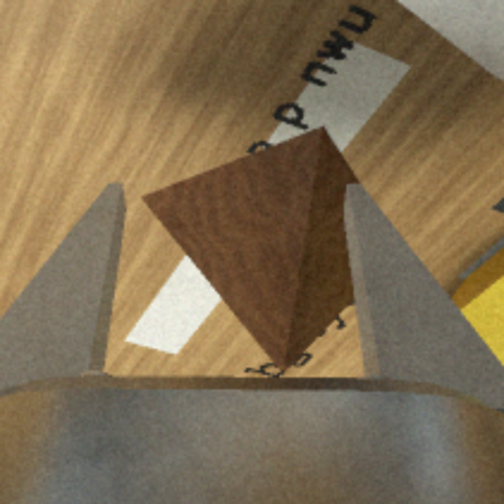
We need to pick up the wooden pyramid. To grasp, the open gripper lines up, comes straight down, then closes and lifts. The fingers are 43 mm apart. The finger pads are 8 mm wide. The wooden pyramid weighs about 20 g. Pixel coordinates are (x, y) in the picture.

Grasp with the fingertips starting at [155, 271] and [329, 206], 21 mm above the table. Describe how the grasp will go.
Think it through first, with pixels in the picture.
Way in: clear.
Between the pads: nothing. They close 5 mm to the side of it.
Answer: The fingers miss it, and close on air.
